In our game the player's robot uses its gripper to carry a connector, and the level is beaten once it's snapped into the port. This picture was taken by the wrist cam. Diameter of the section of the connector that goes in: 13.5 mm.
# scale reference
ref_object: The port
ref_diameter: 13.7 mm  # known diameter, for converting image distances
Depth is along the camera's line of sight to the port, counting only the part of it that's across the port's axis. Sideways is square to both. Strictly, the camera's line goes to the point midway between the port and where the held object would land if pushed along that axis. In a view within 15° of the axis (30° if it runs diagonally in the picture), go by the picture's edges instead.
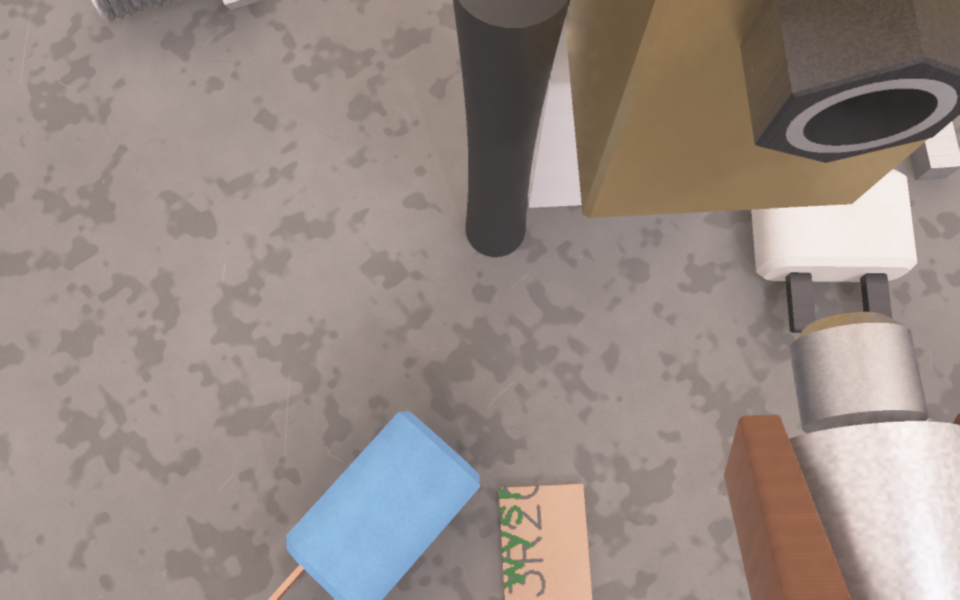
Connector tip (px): (845, 325)
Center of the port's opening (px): (868, 118)
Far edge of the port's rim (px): (870, 141)
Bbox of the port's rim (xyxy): [802, 87, 937, 145]
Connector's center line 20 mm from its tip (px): (876, 494)
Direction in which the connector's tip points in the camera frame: [-0.02, -0.94, 0.35]
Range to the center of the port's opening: 10.6 cm
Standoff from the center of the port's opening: 20.2 mm
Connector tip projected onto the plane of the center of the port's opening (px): (819, 169)
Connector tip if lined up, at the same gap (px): (901, 295)
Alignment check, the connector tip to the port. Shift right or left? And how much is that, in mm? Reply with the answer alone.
6.1 mm right
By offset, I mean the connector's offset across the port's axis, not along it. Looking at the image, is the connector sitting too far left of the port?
Yes
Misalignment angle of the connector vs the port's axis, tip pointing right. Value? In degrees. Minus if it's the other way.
-1
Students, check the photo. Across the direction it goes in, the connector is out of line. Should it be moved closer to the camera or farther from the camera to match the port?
Closer
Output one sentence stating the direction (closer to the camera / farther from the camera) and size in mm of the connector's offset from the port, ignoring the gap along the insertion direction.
The connector is 12.3 mm farther from the camera.
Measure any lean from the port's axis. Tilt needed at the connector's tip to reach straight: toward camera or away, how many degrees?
Toward, 6°
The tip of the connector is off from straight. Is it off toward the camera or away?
away
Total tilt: 6 degrees
